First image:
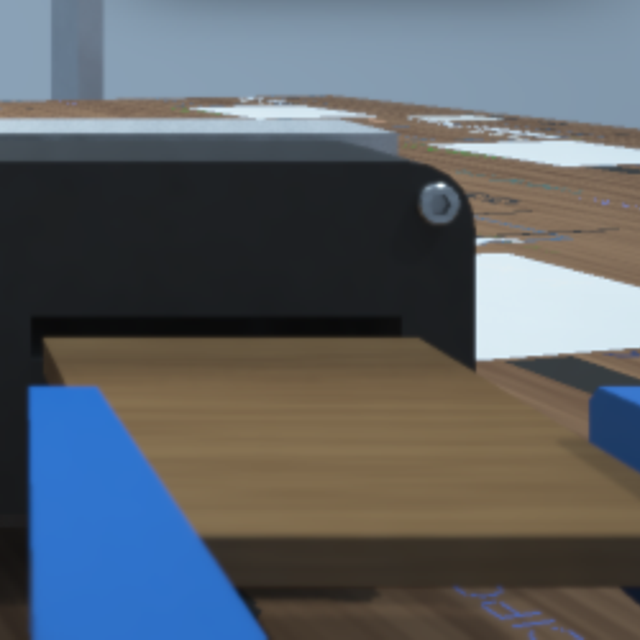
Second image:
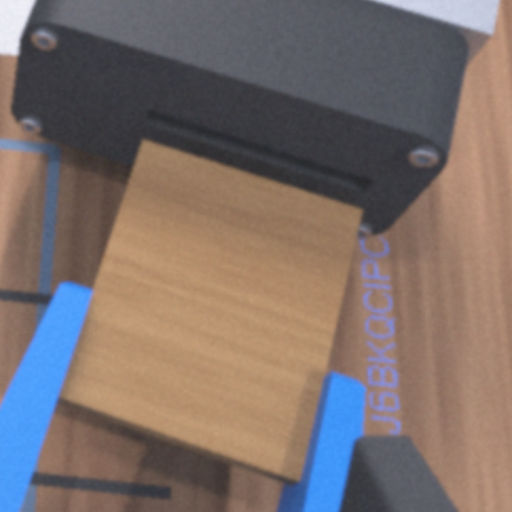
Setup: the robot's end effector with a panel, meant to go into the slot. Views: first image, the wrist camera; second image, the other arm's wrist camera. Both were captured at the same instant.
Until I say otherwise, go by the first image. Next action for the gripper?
It's lined up and straight, so guide it straight in.

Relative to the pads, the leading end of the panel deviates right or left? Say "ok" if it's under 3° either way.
ok
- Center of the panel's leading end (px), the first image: (230, 354)
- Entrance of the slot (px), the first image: (216, 338)
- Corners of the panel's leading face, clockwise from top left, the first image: (43, 338), (418, 338), (418, 371), (43, 371)
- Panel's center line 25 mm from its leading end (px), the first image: (294, 417)
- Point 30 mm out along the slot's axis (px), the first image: (288, 409)
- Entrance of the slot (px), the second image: (256, 151)
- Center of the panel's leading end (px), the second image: (249, 178)
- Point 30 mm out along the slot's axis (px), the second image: (223, 271)
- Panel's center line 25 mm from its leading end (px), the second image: (220, 279)
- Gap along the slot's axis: 6.9 mm
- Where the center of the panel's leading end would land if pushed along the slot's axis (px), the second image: (256, 151)
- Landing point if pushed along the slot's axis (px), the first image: (216, 340)
